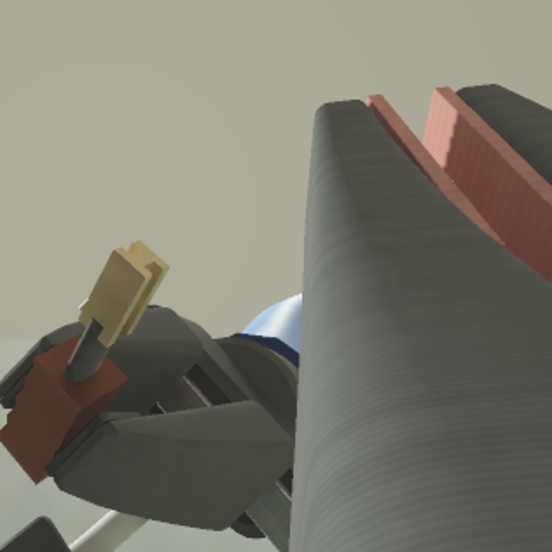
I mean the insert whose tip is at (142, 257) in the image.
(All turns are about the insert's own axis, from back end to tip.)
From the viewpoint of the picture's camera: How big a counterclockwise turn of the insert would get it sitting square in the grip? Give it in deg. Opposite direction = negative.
-6
